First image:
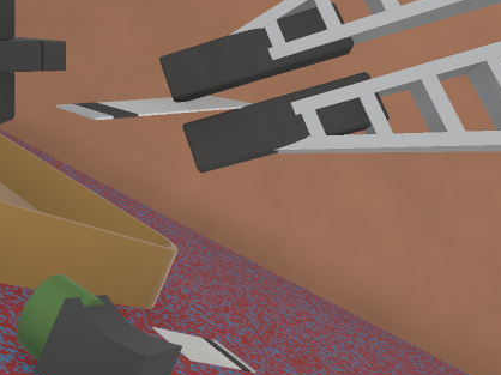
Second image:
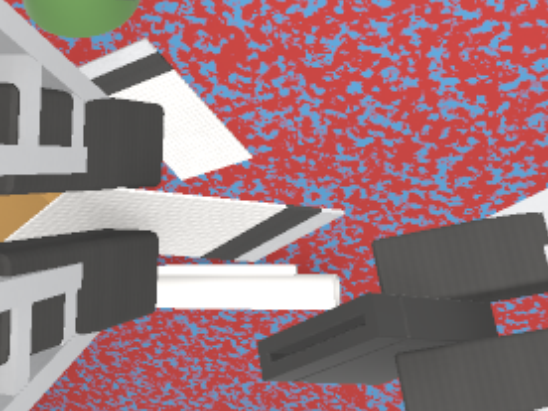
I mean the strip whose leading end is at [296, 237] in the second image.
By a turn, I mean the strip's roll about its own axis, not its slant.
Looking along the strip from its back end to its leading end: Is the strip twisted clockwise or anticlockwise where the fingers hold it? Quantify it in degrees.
anticlockwise, 25°
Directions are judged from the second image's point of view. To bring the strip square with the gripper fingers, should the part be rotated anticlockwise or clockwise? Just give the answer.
clockwise
